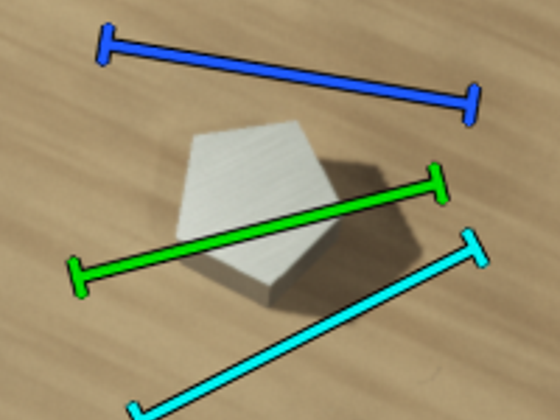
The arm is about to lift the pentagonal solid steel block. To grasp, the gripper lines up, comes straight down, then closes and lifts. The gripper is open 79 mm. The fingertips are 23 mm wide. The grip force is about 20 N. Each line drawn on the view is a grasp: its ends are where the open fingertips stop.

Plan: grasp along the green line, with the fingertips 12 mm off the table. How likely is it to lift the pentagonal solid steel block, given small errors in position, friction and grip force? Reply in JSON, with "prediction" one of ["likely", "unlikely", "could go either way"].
{"prediction": "likely"}
